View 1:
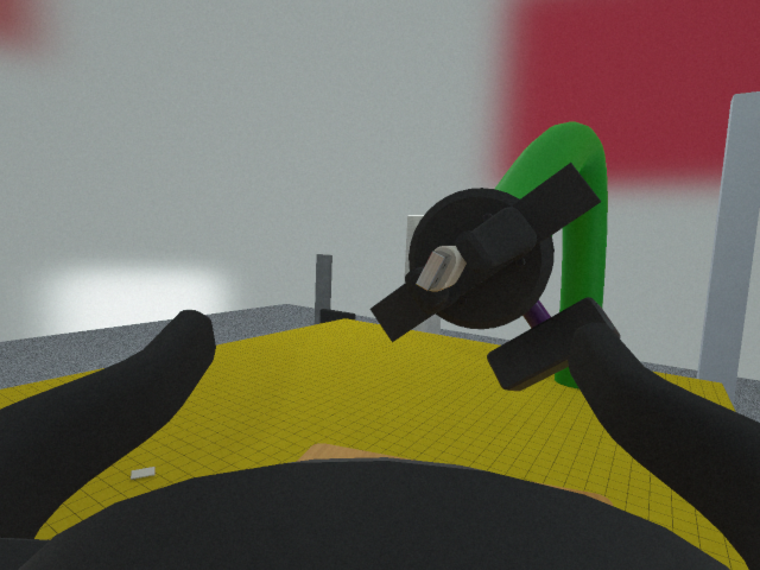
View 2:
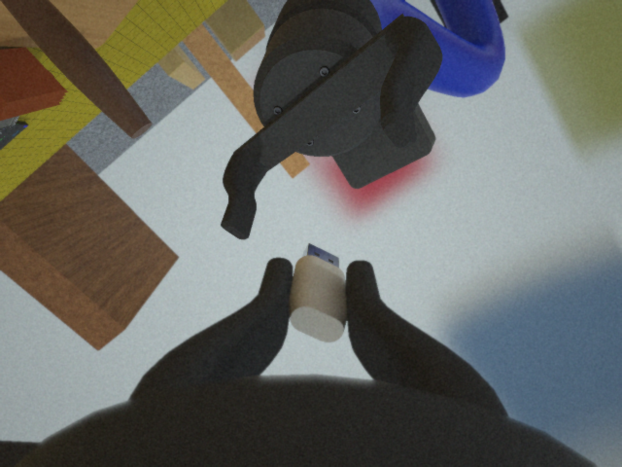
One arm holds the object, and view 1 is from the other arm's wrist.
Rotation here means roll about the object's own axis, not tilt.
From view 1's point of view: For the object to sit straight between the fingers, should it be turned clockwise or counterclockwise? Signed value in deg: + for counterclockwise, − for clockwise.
-26.6
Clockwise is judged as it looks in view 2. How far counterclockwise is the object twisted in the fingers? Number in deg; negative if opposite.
-26.6
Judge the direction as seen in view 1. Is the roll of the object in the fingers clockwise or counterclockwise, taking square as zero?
counterclockwise
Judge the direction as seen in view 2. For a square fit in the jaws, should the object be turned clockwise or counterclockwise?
counterclockwise
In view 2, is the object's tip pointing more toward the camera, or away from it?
away
